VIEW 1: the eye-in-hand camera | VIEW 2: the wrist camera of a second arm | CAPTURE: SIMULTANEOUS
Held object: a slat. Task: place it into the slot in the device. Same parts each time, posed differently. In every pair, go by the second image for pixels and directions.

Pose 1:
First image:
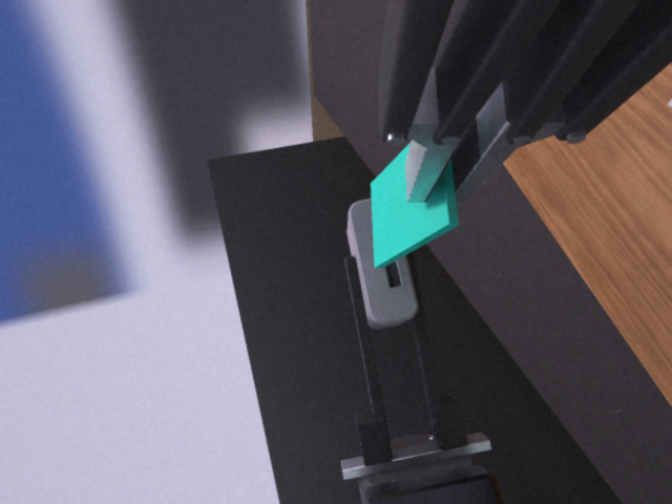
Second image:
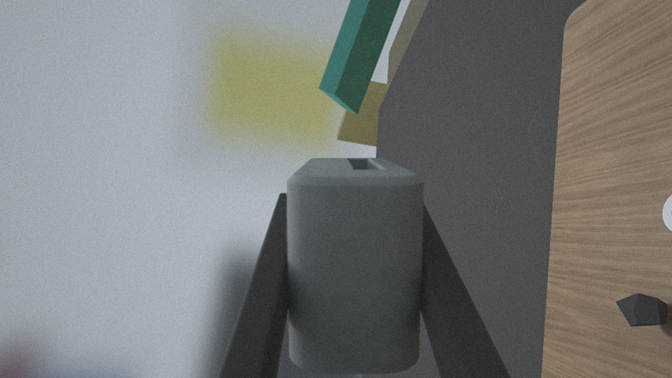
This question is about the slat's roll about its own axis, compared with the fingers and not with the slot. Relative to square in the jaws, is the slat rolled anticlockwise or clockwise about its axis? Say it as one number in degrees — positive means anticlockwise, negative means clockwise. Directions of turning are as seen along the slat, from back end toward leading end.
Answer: 1
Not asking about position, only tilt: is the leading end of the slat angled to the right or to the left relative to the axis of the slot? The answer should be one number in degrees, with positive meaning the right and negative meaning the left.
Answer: -21
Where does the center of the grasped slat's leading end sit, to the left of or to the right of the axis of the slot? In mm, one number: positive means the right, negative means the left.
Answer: -6.4
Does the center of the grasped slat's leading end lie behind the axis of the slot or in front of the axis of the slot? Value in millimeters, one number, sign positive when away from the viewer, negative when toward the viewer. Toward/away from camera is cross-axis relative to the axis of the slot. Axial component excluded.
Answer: 6.7
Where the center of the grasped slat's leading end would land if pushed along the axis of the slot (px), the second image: (341, 161)
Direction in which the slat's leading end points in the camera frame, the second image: [-0.35, 0.93, 0.13]
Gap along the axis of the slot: 17.4 mm

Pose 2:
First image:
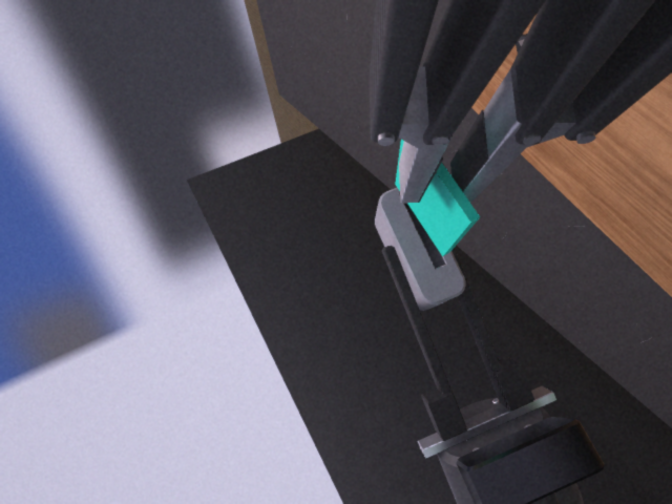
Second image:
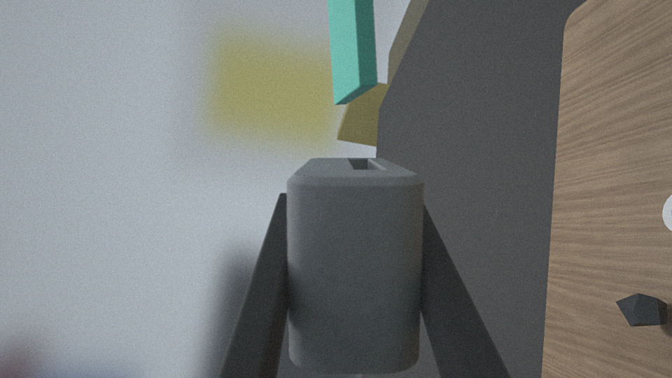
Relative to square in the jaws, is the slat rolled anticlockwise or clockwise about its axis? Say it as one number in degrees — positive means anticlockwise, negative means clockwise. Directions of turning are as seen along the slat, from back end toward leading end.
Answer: 29
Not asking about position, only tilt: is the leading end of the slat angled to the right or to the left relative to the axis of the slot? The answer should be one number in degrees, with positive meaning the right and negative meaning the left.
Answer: 4
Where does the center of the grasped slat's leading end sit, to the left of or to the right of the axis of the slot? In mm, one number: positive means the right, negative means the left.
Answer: -3.4
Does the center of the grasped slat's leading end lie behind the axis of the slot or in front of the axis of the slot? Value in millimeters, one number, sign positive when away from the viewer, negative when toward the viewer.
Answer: 1.2
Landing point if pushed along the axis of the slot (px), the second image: (351, 162)
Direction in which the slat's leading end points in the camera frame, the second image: [0.07, 0.99, 0.12]
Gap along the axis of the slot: 19.0 mm

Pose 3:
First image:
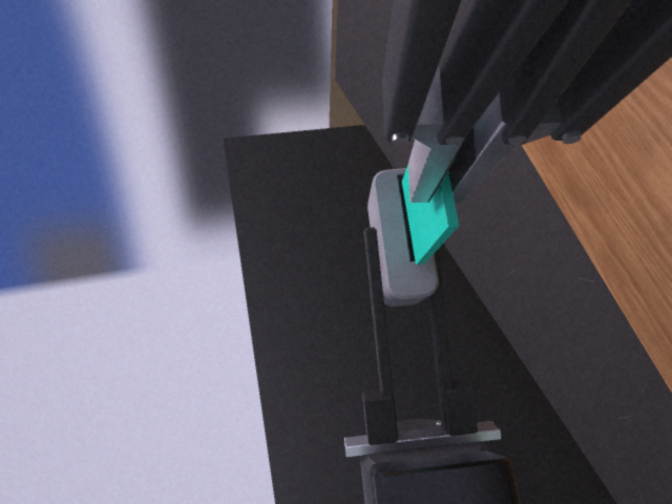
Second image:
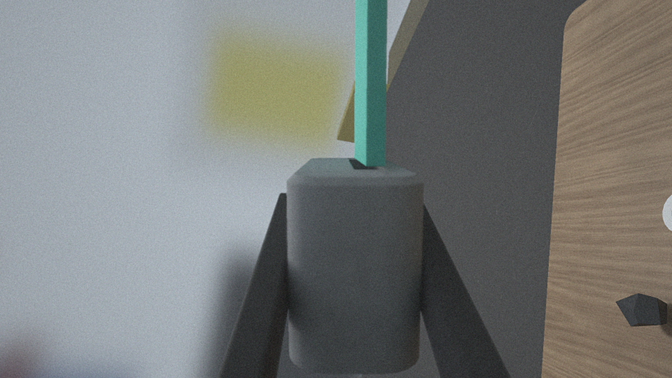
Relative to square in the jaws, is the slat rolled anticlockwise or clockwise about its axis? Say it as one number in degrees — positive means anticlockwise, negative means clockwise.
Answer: 6
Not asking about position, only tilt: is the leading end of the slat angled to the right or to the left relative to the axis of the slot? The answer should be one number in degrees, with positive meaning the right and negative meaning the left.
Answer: 0
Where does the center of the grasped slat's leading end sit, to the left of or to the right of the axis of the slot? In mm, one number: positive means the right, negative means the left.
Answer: 1.1
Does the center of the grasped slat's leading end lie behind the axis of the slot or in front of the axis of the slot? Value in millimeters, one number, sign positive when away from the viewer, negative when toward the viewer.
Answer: -3.3
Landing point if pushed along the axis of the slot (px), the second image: (366, 163)
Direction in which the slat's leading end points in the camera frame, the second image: [0.00, 0.99, 0.11]
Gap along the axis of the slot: 0.5 mm

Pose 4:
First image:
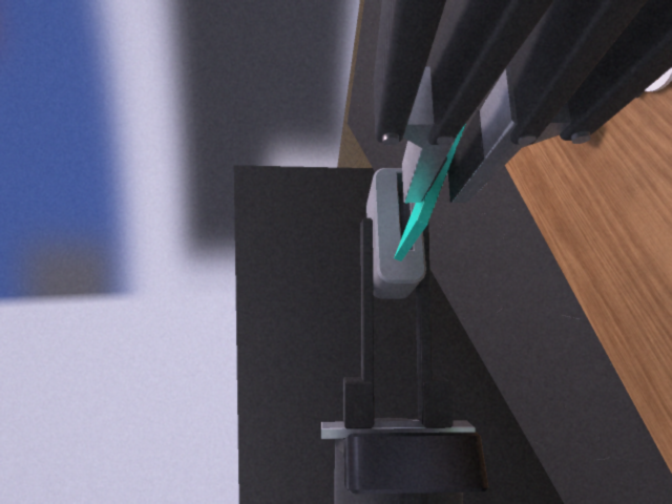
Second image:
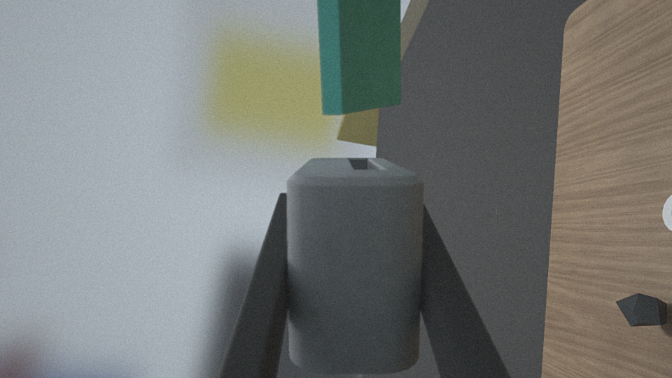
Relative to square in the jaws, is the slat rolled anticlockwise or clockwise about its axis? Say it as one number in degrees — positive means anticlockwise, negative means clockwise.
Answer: -23
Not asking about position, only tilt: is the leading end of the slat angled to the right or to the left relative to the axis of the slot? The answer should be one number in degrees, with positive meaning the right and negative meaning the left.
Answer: 2
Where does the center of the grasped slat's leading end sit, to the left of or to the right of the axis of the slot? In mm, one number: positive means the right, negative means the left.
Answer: 1.7
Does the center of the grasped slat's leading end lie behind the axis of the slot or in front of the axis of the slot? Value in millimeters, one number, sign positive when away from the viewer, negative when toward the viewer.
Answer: -13.4
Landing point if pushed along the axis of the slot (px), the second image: (369, 165)
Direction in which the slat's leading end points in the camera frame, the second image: [0.04, 0.97, 0.23]
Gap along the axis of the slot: 14.7 mm

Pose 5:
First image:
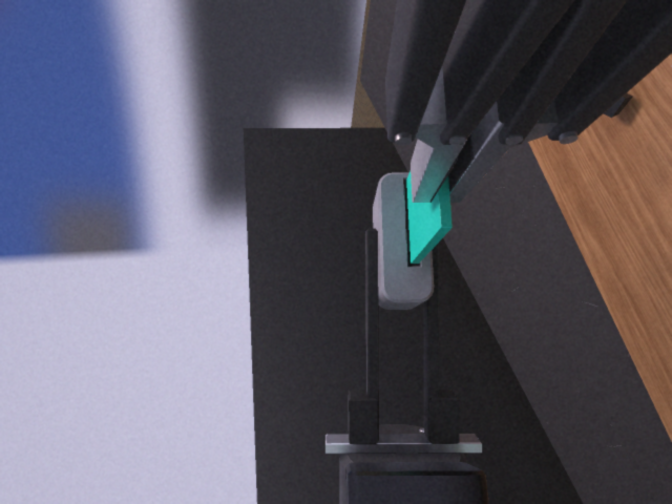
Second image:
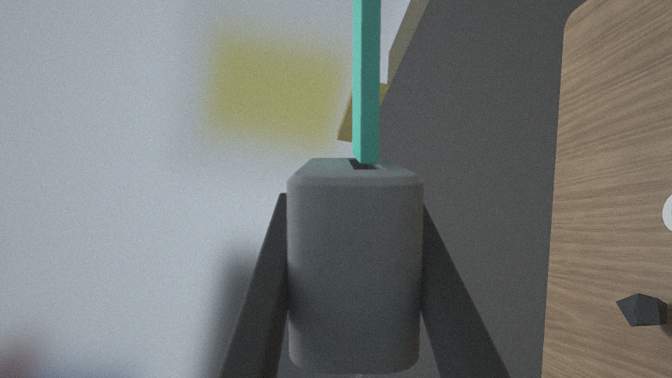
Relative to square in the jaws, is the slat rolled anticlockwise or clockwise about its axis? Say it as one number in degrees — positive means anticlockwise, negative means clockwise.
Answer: 0
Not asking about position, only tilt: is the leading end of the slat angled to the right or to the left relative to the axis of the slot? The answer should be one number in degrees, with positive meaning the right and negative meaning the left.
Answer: 0
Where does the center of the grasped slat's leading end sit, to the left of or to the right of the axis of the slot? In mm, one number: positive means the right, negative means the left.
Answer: 0.0
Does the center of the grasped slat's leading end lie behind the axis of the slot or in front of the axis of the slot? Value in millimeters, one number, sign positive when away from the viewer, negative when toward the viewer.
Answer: 0.0
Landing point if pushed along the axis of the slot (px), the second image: (362, 162)
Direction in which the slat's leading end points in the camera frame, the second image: [0.00, 0.99, 0.12]
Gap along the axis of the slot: 1.2 mm
